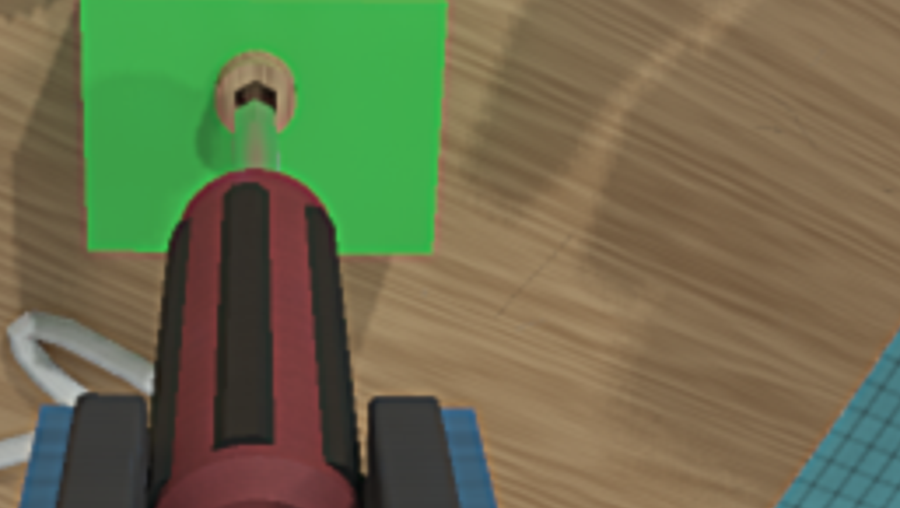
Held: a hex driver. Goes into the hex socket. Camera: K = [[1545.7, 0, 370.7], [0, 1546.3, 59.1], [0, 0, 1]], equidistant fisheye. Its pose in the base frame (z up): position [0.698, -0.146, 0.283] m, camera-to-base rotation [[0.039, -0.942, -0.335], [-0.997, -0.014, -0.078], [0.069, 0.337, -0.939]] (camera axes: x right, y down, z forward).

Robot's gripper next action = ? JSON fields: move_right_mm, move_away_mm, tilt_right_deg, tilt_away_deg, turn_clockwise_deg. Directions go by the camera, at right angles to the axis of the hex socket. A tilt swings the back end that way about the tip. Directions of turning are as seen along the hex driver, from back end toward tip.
{"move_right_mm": 0.0, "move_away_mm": 0.2, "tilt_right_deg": 0, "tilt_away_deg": 0, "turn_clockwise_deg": 0}
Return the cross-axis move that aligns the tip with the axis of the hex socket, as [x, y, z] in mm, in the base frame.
[-0.2, 0.0, 0.0]
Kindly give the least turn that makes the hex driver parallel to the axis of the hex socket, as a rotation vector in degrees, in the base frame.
[0, 0, 0]
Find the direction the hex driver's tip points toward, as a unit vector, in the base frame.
[0.00, 0.00, -1.00]
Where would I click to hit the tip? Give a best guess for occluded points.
(255, 119)
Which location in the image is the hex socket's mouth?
(255, 102)
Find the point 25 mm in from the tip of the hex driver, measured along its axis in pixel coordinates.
(255, 181)
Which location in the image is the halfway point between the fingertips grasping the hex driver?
(257, 476)
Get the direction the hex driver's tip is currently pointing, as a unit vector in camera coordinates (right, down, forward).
[-0.07, -0.34, 0.94]
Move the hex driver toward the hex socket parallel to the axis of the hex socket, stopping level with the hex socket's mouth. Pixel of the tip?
(255, 101)
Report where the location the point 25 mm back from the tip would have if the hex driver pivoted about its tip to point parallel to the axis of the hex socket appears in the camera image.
(255, 181)
